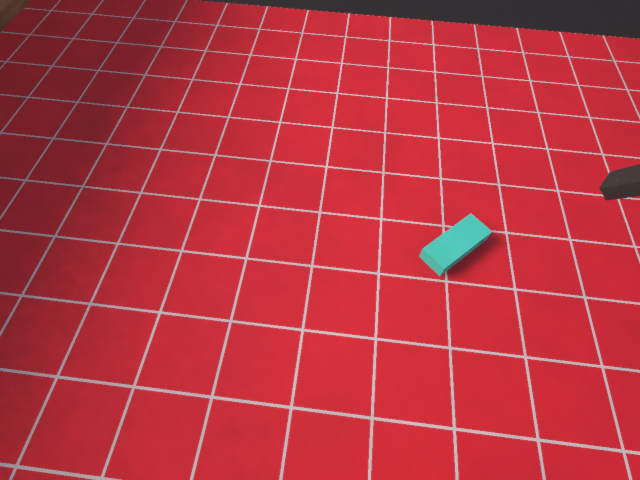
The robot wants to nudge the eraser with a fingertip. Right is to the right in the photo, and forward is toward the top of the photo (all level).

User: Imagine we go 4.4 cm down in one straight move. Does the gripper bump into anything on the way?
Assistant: No
